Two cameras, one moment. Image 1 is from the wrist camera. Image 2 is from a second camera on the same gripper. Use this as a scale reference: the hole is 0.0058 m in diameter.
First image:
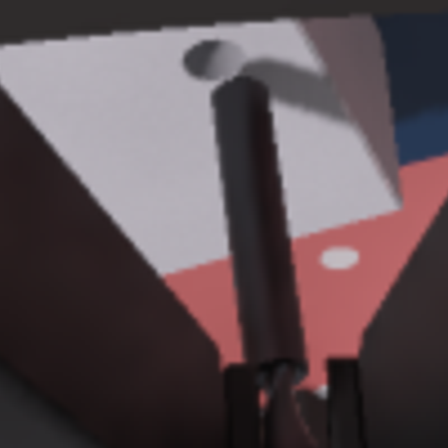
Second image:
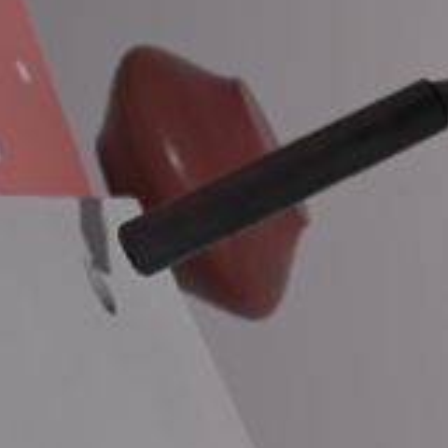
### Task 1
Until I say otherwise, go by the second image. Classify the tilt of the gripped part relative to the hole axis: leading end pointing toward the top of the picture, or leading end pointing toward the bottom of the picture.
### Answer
Down
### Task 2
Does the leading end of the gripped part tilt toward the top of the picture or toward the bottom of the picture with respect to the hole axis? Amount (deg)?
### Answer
2° down
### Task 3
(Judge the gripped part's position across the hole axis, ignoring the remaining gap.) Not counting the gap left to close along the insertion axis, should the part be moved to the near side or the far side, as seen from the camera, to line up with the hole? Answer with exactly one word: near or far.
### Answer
near
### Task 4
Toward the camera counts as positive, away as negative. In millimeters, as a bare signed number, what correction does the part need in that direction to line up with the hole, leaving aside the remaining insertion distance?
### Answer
1.9
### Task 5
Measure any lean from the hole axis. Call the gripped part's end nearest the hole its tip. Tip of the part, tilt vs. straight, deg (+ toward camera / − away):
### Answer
3°
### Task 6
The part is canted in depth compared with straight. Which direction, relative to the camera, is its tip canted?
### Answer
Toward the camera
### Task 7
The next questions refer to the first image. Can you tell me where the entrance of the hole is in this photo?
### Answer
(215, 61)
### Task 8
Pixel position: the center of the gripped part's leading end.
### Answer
(239, 90)
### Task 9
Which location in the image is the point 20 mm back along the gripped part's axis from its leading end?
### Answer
(263, 267)
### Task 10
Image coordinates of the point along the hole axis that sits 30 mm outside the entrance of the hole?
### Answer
(230, 325)
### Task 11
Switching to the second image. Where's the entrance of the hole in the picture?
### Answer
(100, 283)
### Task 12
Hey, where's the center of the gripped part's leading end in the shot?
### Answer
(128, 253)
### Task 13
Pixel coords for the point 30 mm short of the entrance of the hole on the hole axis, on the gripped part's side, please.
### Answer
(411, 142)
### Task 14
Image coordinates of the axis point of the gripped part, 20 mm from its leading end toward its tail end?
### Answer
(331, 154)
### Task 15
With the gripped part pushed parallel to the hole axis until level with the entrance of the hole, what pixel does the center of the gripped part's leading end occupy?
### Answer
(98, 267)
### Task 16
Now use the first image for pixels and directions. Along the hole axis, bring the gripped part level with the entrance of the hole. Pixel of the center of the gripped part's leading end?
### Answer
(237, 68)
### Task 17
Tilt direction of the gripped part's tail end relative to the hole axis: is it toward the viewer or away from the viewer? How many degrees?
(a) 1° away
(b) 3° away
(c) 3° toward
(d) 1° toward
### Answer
b
